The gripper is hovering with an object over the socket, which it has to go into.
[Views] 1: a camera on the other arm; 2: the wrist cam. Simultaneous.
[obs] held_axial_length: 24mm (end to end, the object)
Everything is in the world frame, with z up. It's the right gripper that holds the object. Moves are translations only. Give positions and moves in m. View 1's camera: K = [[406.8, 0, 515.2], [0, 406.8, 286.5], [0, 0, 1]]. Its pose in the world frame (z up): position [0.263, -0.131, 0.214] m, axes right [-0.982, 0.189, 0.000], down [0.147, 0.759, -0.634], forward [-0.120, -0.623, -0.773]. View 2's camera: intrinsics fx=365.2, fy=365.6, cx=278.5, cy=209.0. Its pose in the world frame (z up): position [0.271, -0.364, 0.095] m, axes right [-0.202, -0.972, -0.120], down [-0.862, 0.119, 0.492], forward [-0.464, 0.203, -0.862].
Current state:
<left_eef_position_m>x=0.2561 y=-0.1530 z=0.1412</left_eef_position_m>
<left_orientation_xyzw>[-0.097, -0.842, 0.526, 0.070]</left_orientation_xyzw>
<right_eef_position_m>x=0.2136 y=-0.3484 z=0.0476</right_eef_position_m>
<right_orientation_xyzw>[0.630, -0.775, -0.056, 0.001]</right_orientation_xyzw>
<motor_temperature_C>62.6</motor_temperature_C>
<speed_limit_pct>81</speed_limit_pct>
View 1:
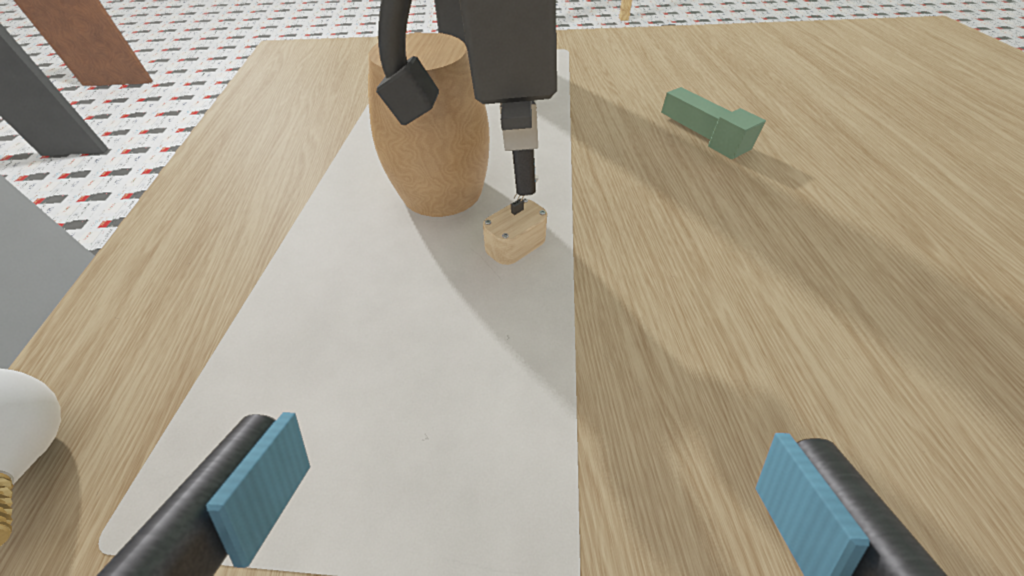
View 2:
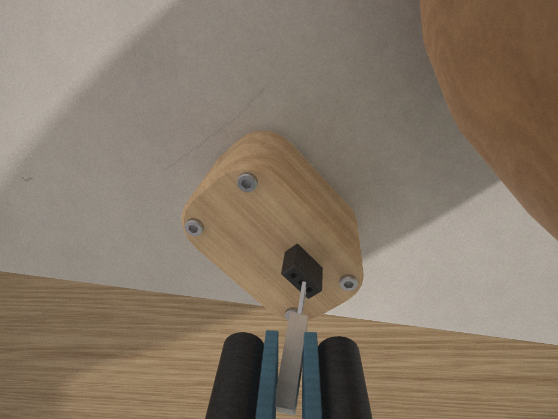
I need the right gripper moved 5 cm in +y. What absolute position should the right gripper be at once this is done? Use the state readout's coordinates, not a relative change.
x=0.2136 y=-0.2984 z=0.0476
